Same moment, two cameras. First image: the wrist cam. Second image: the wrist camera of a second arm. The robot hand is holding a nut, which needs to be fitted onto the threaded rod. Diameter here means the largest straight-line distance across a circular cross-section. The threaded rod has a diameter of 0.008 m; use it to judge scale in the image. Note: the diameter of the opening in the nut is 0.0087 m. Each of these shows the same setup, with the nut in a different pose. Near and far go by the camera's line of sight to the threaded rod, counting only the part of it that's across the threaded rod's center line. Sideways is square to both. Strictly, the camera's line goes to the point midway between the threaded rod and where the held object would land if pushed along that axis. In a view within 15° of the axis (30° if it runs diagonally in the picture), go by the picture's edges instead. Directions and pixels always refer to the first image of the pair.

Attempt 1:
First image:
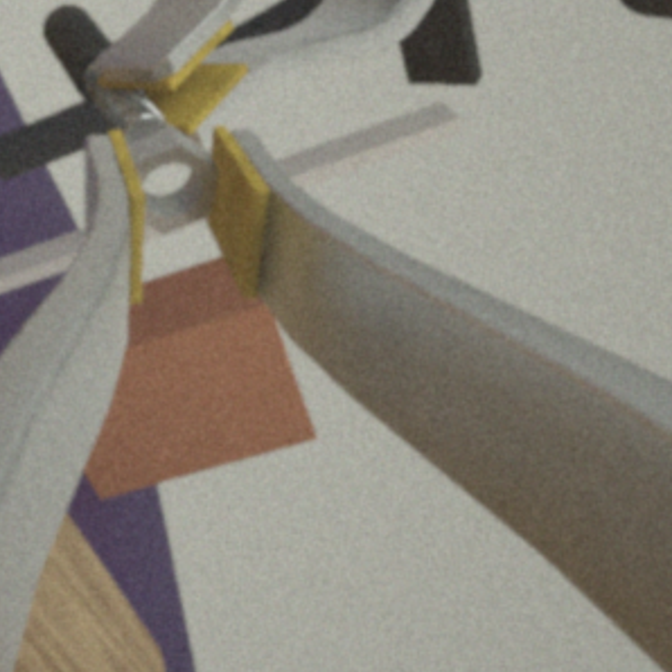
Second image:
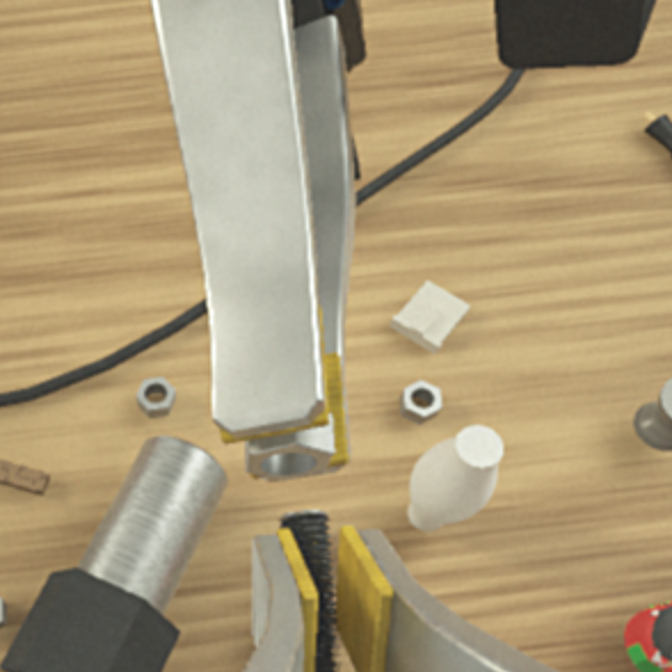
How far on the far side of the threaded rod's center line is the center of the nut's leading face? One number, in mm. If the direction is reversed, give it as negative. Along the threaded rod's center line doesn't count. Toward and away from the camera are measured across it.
1.3
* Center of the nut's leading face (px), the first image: (162, 169)

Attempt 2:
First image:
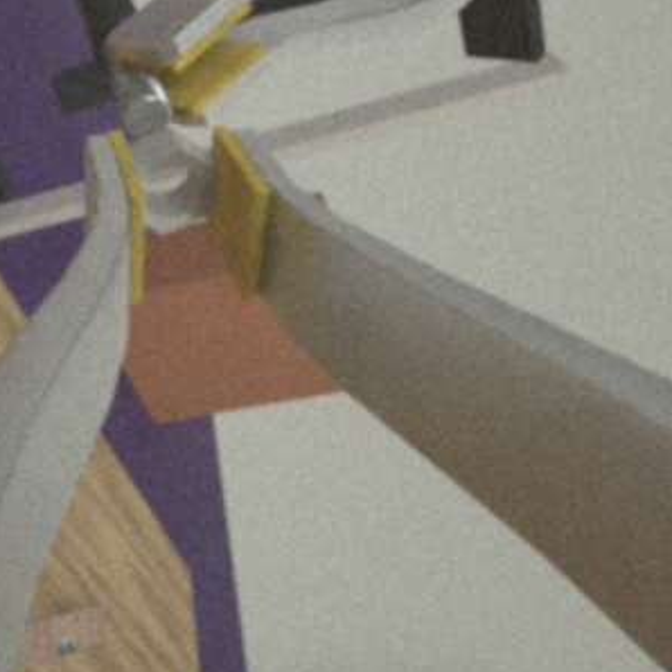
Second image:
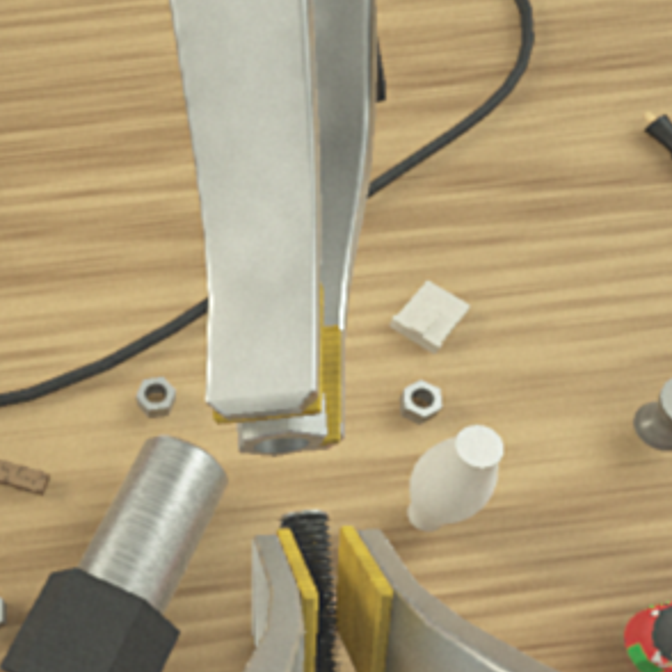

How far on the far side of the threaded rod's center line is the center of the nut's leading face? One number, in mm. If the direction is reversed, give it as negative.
2.3
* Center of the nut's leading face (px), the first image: (160, 168)

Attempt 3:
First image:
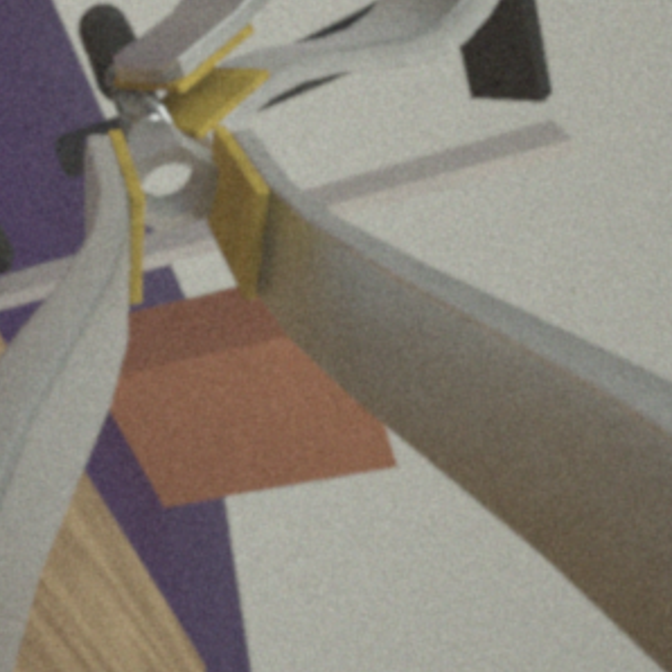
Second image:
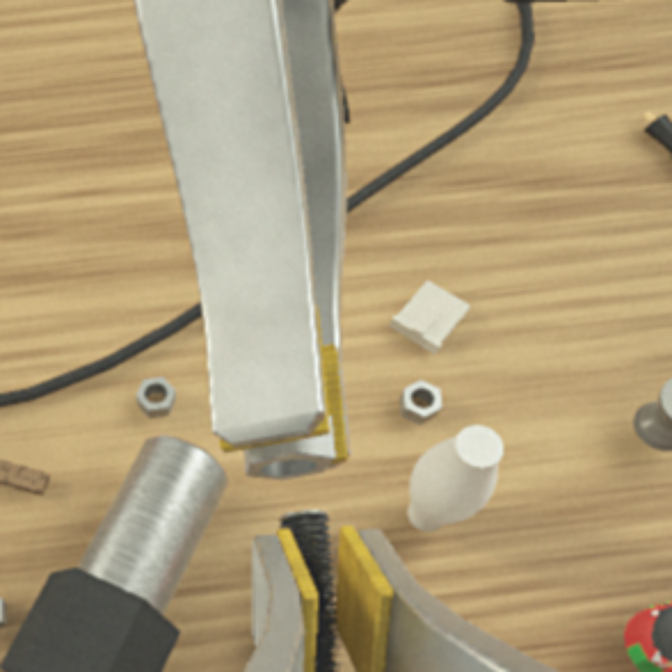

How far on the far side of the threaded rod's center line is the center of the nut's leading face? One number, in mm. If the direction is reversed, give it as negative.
1.5
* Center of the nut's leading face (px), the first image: (162, 169)
